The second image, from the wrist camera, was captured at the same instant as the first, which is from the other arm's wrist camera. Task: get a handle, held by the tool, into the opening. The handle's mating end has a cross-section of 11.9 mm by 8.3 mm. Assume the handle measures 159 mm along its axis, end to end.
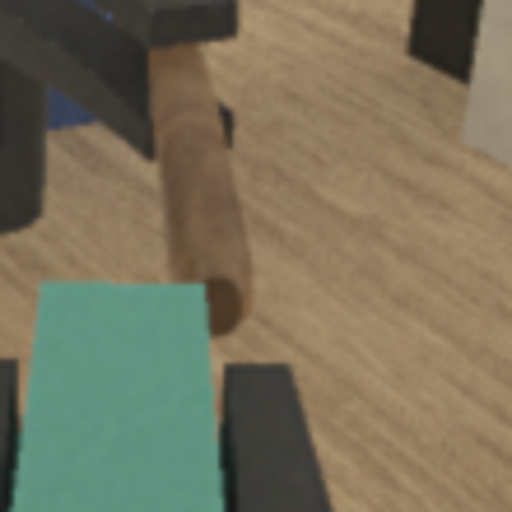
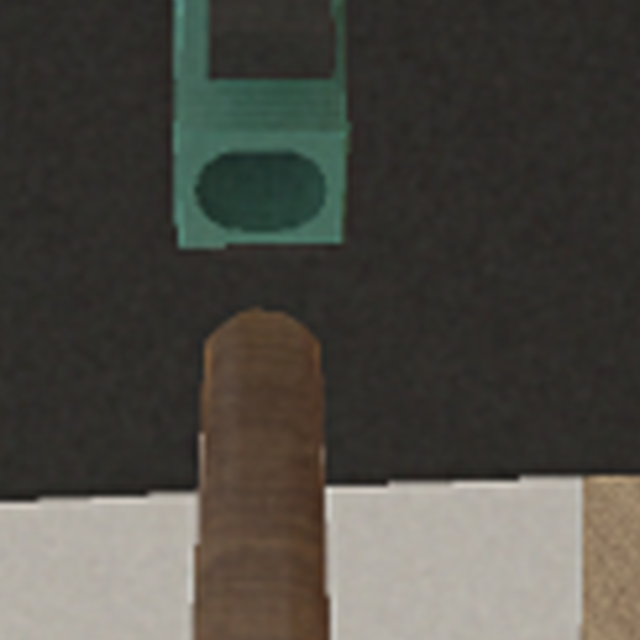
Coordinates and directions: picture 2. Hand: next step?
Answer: Roll the handle 3° counterclockwise, as seen from its back end. Shift the handle 9 mm to the near side. Then slide it straight in.

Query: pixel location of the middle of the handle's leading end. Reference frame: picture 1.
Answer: [216, 307]

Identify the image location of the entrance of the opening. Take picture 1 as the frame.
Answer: [121, 366]

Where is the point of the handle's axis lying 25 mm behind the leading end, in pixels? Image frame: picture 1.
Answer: [198, 198]

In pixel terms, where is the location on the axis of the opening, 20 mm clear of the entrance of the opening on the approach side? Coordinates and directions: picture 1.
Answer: [123, 265]

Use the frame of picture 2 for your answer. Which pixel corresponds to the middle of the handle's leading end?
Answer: [262, 330]

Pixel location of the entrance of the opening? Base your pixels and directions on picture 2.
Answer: [260, 191]

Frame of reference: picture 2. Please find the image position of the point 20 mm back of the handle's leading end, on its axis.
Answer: [262, 458]

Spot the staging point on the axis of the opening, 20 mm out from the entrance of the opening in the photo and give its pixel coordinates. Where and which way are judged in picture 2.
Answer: [261, 308]

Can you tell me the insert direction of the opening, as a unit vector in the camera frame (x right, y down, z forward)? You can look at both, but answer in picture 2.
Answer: [-0.02, -0.74, 0.67]

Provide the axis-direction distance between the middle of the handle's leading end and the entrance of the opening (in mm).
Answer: 12

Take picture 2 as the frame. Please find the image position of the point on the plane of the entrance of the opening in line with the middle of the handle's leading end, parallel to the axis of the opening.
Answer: [262, 262]

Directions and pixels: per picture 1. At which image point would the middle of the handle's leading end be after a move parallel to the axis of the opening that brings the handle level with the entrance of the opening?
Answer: [222, 370]

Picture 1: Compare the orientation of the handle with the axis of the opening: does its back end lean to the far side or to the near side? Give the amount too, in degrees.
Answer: 1° to the near side
